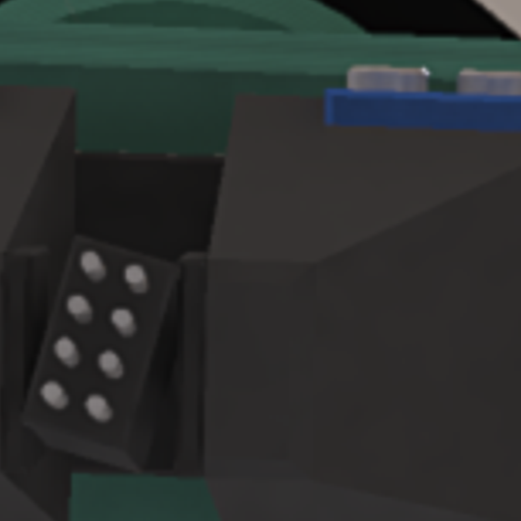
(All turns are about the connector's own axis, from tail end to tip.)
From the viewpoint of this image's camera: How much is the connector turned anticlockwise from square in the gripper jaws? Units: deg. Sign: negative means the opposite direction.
-15
